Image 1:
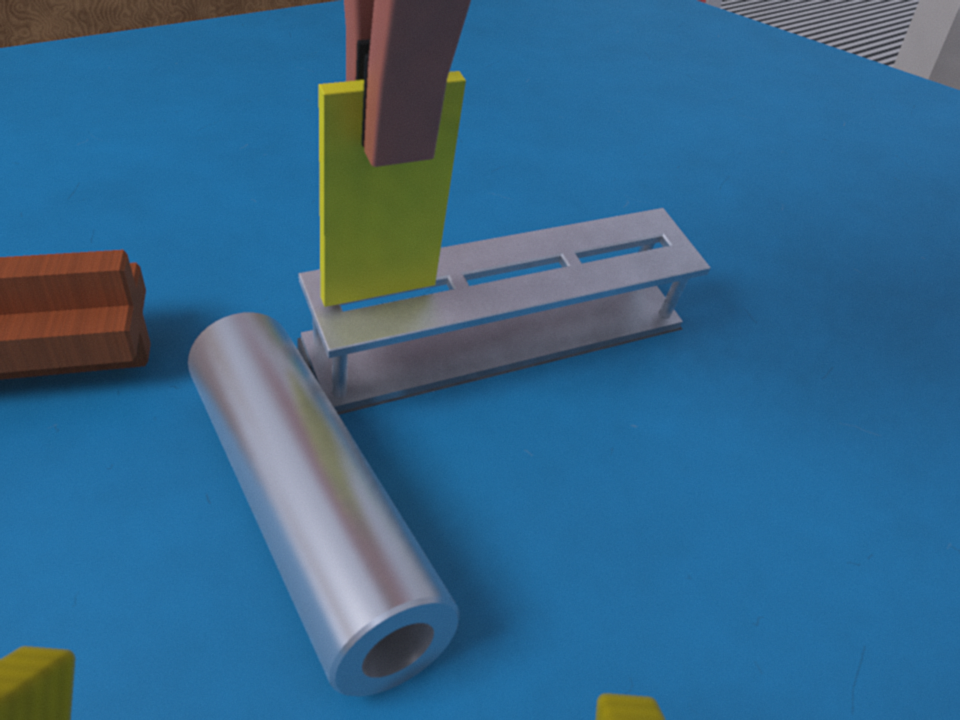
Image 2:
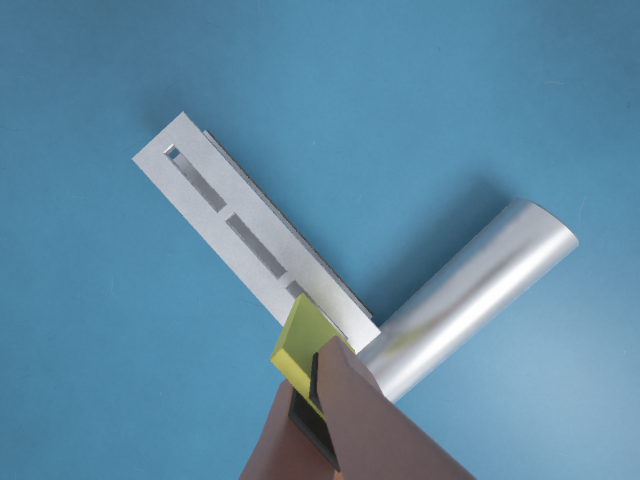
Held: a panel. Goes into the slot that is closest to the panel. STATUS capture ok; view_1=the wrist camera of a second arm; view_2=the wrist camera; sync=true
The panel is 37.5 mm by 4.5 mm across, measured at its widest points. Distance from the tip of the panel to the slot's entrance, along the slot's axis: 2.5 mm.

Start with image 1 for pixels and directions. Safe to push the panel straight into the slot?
No. Move the panel 5.9 mm to the right and 2.5 mm away from the viewer. Then slide it straight in.
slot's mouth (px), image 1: (397,292)
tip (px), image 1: (379,291)
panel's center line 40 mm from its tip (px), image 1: (386,194)
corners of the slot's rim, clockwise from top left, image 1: (338,297), (448,276), (454,287), (343,310)
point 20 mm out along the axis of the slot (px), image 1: (401,248)
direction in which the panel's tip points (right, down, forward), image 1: [-0.15, 0.62, 0.77]
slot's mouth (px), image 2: (316,313)
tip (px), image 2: (325,324)
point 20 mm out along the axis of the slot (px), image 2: (315,324)
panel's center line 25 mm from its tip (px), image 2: (325,341)
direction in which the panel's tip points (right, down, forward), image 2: [0.02, -0.02, 1.00]
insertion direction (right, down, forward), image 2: [0.02, -0.02, 1.00]
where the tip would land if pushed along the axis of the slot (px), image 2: (325,322)
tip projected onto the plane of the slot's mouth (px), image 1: (378,296)
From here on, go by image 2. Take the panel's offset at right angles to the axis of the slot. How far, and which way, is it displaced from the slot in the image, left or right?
4.3 mm right
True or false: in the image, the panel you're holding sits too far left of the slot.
False
